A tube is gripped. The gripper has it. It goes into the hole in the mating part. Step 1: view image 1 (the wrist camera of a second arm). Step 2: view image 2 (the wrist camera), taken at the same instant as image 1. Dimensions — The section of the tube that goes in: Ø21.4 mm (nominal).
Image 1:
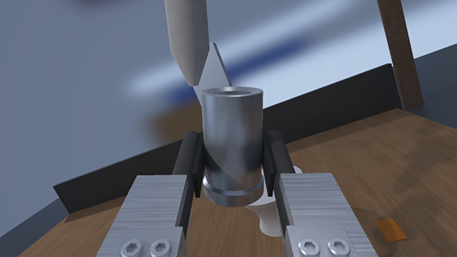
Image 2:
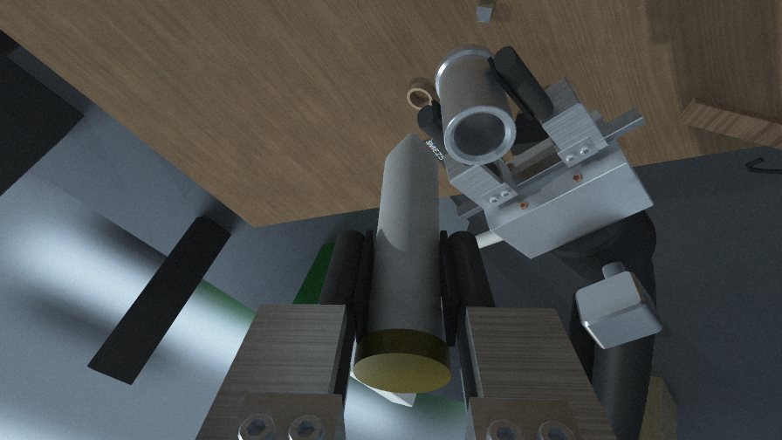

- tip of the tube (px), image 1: (193, 85)
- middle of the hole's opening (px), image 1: (232, 90)
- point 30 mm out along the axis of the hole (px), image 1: (230, 25)
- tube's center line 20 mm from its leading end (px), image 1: (190, 49)
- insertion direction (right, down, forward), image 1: [0.02, 0.95, 0.30]
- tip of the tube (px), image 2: (412, 137)
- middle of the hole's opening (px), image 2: (479, 137)
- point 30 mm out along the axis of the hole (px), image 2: (489, 183)
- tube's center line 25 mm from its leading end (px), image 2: (410, 175)
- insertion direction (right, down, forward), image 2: [0.03, -0.72, 0.69]
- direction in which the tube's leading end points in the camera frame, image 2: [0.06, -0.73, 0.68]
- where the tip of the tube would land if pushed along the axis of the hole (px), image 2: (412, 137)
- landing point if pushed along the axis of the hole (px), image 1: (193, 86)
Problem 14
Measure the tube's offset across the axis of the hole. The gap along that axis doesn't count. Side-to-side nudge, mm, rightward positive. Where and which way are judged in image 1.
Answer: 20.2 mm
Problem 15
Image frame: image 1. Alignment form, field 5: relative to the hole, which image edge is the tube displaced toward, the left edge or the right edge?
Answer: Left edge
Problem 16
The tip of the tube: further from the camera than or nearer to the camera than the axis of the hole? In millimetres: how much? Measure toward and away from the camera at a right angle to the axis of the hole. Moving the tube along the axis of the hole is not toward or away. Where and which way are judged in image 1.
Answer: 20.9 mm further
